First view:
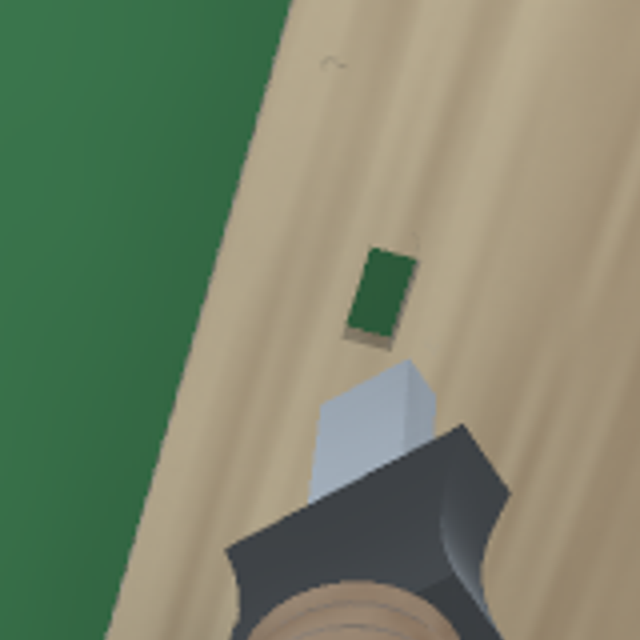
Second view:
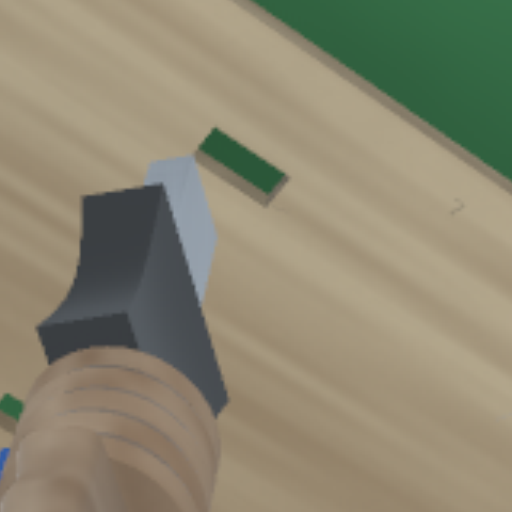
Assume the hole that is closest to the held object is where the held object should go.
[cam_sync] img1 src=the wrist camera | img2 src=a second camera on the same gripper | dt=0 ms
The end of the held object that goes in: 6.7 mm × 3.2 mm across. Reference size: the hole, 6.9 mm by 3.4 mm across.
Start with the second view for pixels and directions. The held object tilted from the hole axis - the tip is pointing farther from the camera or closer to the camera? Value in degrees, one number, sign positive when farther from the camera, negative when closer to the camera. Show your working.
If it were straight, the held object would be seen about 31° from end-on
It's seen about 28° from end-on
Its rear end leans 31 - 28 = 3° closer to the camera, so its tip points farther from the camera
Final answer: 3

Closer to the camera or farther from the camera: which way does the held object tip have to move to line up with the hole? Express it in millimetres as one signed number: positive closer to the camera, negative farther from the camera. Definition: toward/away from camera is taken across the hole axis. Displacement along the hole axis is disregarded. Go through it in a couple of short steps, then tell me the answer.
The second view: tip at (184, 197), hole at (240, 167)
The first view: tip at (378, 398), hole at (381, 299)
Let g be the gap along the axis, d the offset away from the second view's camera, and s the offset to the right in the second view
s ≈ -3.5 mm
In the second view it looks 3.0 mm out along the axis: 0.5 g + 0.86 d + 0.02 s = 3.0
In the first view it looks -0.3 mm across the axis (right is positive): 1.0 d - 0.07 s = -0.3
Solving: g = 7.1 mm, d = -0.5 mm
Final answer: -0.5

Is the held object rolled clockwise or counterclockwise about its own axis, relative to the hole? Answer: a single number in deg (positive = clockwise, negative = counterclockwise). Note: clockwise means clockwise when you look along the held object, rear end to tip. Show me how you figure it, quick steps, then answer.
Across its tip, its midline runs from (163, 201) to (206, 194)
Matched to the hole, that would run from (172, 213) to (196, 182)
So it's rolled about 42° clockwise
Final answer: 42

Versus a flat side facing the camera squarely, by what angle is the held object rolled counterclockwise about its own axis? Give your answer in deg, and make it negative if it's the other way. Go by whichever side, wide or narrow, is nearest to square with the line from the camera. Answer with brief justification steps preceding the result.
Across its tip, its midline runs from (163, 201) to (206, 194)
Square to the camera, that would run from (163, 191) to (206, 203)
So it's rolled about 28° counterclockwise
Final answer: 28

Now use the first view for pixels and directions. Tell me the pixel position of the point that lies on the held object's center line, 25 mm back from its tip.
(357, 607)

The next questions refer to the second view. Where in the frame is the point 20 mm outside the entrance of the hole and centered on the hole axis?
(208, 312)

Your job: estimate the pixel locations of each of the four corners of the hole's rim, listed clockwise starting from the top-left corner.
(214, 126), (291, 177), (266, 208), (189, 158)

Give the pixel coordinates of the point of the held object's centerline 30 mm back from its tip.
(126, 421)

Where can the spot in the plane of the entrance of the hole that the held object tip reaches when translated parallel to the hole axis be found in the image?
(197, 149)

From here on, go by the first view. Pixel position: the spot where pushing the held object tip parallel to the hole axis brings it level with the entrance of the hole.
(377, 347)

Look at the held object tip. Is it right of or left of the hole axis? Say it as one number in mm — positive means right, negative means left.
-0.3

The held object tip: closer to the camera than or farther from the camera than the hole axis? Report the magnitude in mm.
Farther, 3.5 mm
